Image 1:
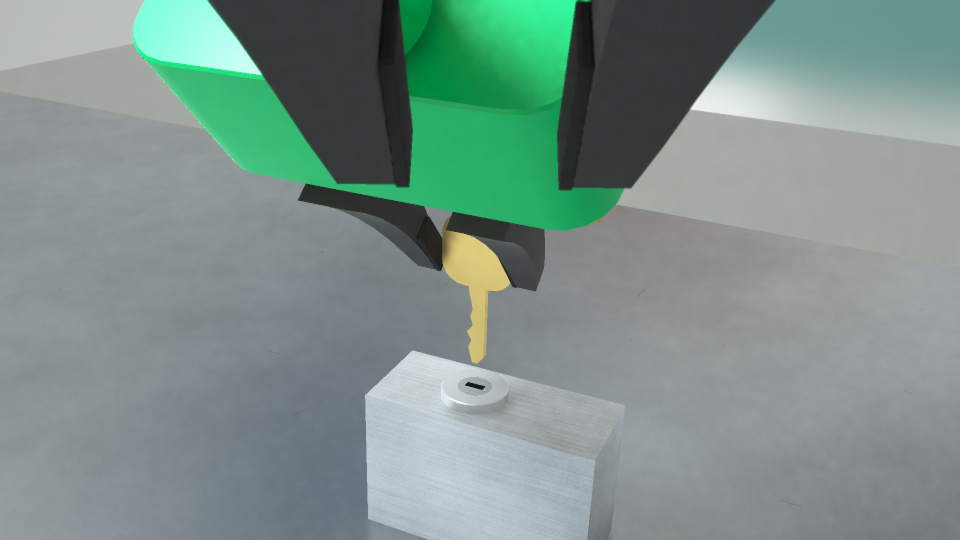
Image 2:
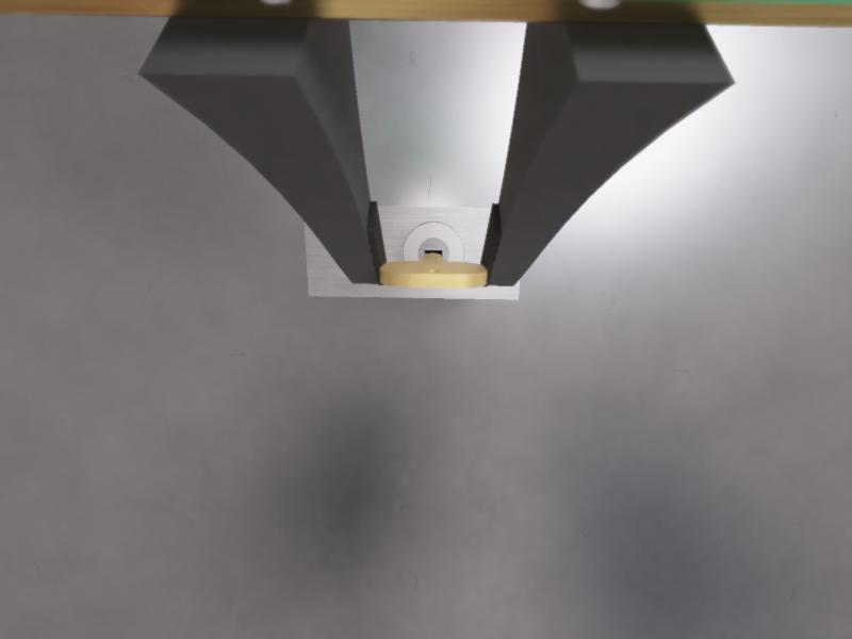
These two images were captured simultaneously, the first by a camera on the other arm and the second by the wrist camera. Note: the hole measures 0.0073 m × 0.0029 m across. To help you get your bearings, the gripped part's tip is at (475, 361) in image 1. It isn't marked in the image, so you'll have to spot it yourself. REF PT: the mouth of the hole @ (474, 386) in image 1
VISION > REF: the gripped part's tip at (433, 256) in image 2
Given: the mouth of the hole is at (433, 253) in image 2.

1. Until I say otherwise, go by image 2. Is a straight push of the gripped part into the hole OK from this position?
Yes. It's lined up and straight, so push it straight in.

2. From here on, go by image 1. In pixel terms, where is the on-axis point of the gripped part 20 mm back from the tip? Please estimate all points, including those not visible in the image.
(477, 313)

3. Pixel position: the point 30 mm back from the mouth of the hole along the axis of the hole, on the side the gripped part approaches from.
(477, 314)

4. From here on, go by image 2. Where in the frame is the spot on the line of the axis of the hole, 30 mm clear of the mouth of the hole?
(433, 262)

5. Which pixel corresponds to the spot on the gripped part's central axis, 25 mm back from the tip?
(433, 264)

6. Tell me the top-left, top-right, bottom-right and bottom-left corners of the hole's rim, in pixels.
(424, 249), (442, 250), (442, 257), (424, 257)

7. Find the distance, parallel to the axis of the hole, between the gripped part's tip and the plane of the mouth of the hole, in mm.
10.6 mm

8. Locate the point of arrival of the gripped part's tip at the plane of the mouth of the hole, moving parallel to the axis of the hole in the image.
(433, 253)

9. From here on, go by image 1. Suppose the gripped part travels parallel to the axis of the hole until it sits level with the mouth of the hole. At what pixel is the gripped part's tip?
(474, 386)
